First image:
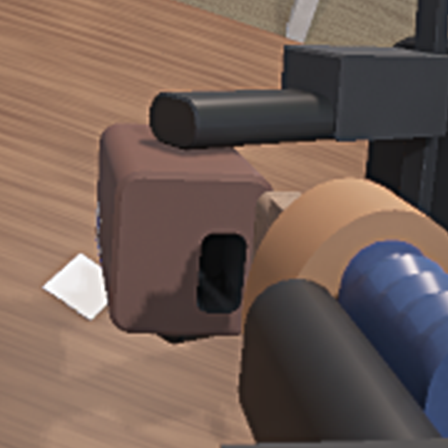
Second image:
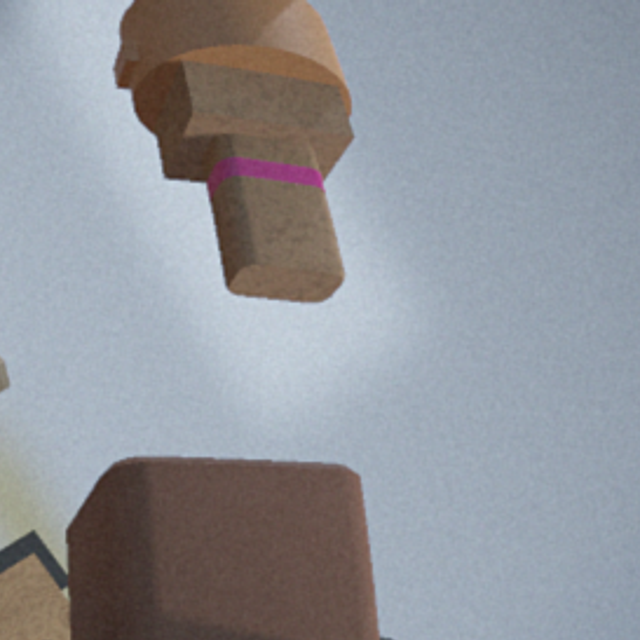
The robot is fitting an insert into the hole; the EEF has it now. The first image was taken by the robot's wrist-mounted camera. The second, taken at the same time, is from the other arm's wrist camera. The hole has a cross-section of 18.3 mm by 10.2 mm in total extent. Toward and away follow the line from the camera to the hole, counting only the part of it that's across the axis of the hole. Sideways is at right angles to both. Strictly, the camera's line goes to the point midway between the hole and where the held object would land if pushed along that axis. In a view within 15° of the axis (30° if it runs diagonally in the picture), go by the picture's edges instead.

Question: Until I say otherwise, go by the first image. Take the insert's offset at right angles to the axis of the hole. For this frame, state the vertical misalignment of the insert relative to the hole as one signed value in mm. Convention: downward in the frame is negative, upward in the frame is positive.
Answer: +16.7 mm
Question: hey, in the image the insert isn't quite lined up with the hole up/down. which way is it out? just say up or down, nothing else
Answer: up
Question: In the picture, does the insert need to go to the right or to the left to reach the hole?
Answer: It needs to go to the left.
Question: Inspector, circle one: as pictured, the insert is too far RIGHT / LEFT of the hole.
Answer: Right
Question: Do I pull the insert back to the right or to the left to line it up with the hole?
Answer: left
